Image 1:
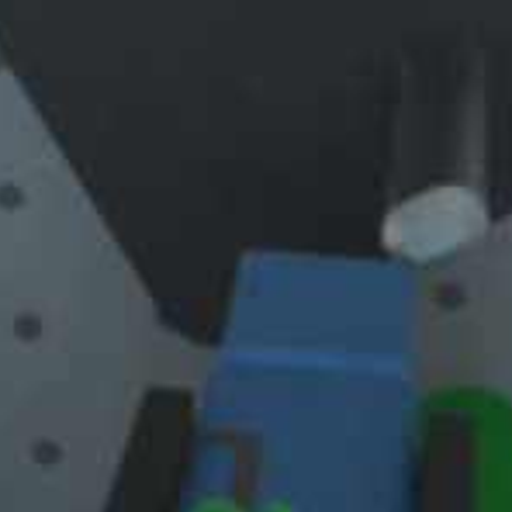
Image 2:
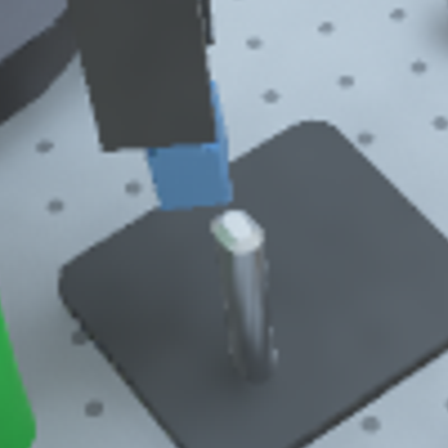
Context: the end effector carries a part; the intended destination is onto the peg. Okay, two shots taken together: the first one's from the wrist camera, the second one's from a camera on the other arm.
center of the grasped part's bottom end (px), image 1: (322,315)
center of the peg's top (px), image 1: (434,236)
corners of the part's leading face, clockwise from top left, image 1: (242,247), (413,261), (399,381), (232,368)
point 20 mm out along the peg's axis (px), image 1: (429,354)
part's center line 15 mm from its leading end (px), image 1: (309,420)
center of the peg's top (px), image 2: (236,225)
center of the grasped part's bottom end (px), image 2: (194,172)
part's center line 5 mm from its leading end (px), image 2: (190,154)
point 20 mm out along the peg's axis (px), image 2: (227,148)
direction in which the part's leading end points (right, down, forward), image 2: [0.09, 0.41, 0.91]
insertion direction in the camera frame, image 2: [0.05, 0.43, 0.90]
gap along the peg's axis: 3.5 mm
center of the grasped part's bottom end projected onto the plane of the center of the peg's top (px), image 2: (196,185)
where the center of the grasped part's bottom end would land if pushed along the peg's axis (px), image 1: (325,295)
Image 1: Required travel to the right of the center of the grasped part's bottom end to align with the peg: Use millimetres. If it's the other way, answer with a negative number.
+8.7
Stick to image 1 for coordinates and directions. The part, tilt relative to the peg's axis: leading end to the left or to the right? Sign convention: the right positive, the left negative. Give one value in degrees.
-1.3
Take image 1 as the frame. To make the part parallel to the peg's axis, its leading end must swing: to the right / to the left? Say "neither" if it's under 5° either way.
neither
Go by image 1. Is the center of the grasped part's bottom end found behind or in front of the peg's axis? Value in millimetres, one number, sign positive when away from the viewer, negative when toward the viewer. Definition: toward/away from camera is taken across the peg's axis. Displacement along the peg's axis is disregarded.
+6.5
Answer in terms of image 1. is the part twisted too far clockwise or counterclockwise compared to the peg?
clockwise
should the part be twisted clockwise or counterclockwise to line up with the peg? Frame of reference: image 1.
counterclockwise
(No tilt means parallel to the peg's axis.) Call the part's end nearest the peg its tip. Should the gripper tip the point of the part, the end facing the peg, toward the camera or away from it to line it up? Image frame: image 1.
Away from it
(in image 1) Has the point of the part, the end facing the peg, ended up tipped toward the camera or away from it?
Toward the camera
